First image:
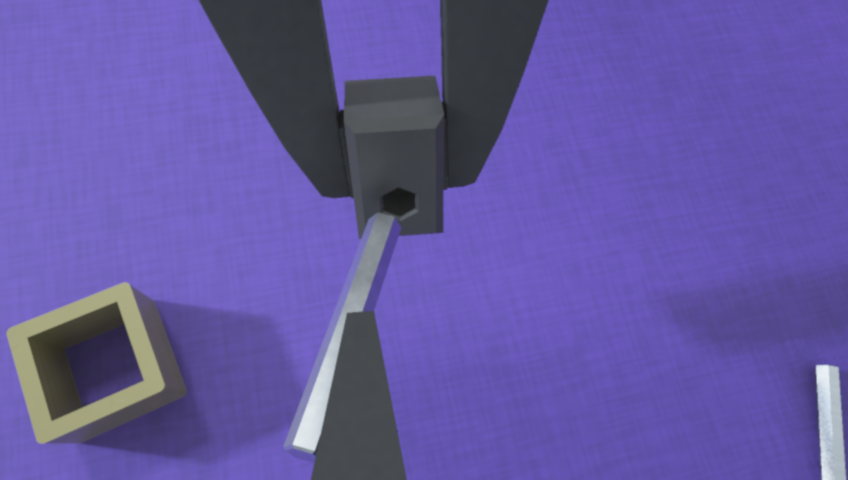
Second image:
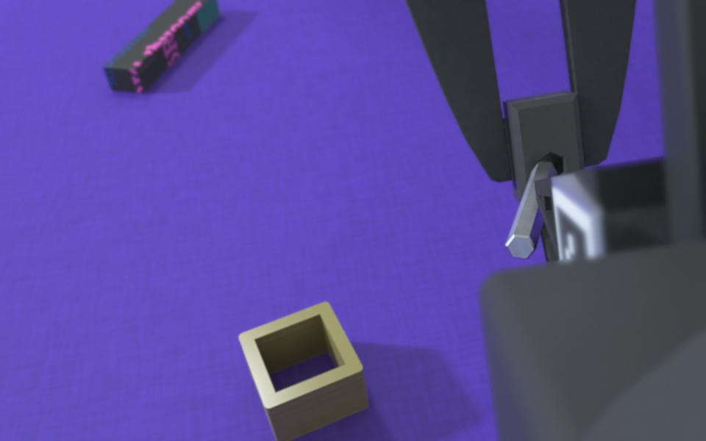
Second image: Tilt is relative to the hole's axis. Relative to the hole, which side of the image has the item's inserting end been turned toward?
Right
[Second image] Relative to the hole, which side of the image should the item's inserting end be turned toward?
Left
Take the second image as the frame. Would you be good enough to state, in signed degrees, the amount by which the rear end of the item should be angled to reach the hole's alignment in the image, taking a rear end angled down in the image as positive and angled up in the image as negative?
-13°
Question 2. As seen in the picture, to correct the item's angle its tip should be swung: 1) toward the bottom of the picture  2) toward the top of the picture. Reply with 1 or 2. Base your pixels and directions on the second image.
1
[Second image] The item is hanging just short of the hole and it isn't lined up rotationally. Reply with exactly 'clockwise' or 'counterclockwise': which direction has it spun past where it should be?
counterclockwise
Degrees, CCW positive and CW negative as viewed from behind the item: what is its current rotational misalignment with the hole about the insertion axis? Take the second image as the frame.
20°
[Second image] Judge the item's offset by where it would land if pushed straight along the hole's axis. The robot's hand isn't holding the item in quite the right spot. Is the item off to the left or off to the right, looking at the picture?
It's off to the left.
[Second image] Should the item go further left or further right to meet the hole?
right
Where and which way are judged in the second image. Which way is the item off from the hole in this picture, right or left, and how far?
Left, 2.8 mm
